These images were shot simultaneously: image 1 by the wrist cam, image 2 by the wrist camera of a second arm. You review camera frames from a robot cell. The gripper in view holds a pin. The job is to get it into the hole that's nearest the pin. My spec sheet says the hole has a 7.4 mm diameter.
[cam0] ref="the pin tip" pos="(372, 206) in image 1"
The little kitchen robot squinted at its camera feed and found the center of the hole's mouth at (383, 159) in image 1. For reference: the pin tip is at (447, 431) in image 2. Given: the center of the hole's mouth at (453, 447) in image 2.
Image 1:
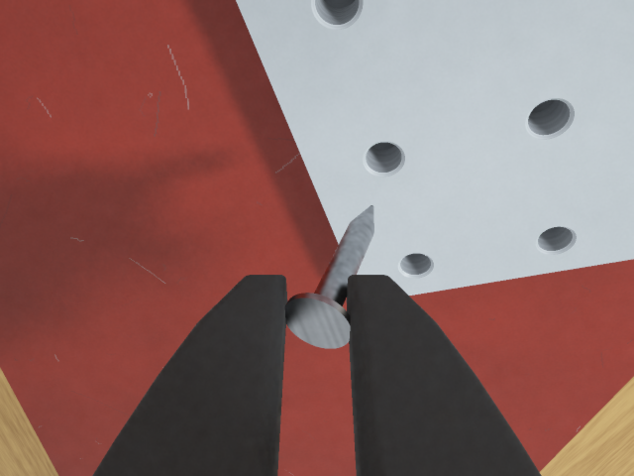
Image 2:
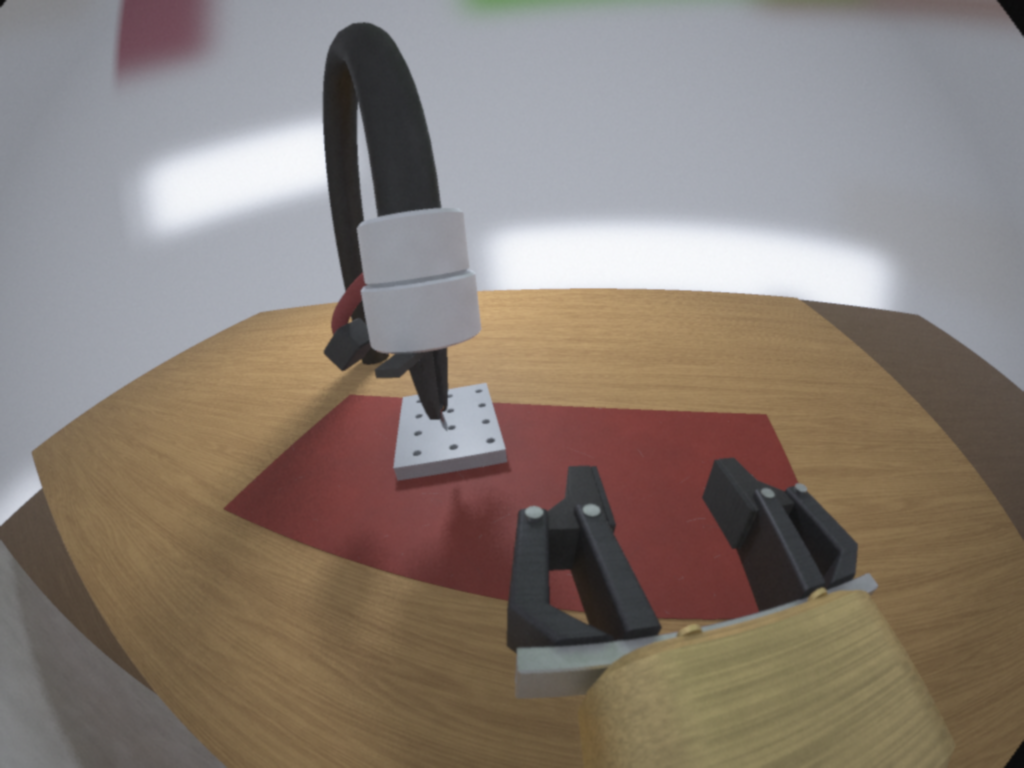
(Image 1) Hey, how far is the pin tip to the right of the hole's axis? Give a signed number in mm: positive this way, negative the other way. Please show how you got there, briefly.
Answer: Leading end at (372, 206), hole at (383, 159)
Gap along the axis ≈ 17.5 mm
Pushed straight in, it lands at (371, 152)
Its miss has a component of 11.6 px left
Scale that way ≈ 4.97 px/mm
Offset = 11.6 / 4.97 = 2.3 mm
So: -2.3
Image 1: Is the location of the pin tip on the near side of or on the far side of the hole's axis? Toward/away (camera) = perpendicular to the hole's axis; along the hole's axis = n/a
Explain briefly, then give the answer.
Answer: Image 1: leading end at (372, 206), hole at (383, 159)
Image 2: leading end at (447, 431), hole at (453, 447)
Let g be the gap along the axis, d the offset away from image 1's camera, and s the offset to the right in image 1
s ≈ -2.3 mm
In image 1 it looks 8.1 mm out along the axis: 0.55 g + 0.84 d + 0.02 s = 8.1
In image 2 it looks 13.6 mm out along the axis: 0.83 g - 0.17 d + 0.53 s = 13.6
Solving: g = 17.5 mm, d = -1.8 mm
So: near side
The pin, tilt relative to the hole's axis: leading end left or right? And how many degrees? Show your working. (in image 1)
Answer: Leading end at (372, 206)
20 mm back along its center line: (335, 283)
If it were straight, that would be at (372, 291)
The difference has a component of 36.4 px left
At about 6.79 px/mm, that's 36.4 / 6.79 = 5.4 mm
Its tail end leans asin(5.4 / 20) = 16° that way, so its leading end points right
So: 16° right
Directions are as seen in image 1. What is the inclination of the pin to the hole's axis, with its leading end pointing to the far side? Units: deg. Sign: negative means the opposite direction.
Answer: 3
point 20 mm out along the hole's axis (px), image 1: (385, 222)
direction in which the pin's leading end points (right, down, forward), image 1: [0.35, -0.61, 0.71]
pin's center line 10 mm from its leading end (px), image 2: (443, 423)
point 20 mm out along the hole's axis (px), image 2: (449, 427)
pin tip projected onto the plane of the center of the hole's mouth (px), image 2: (451, 448)
